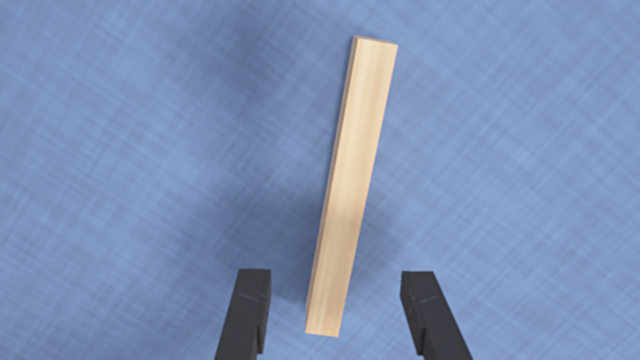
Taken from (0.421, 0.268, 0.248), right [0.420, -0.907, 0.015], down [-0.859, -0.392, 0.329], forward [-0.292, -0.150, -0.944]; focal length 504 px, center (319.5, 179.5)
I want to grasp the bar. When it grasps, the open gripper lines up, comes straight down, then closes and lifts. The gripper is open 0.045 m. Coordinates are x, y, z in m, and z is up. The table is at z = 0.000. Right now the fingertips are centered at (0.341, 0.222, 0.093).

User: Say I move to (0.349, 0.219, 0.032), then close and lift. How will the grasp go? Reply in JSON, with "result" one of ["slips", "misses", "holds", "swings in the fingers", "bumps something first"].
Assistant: {"result": "misses"}

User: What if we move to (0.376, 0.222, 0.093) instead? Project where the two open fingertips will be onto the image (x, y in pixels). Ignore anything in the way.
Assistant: (313, 195) and (449, 198)

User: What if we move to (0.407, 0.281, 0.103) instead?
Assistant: (163, 30) and (327, 34)

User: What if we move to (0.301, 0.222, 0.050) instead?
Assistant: (243, 303) and (343, 304)

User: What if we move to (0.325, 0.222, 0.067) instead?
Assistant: (260, 280) and (371, 281)
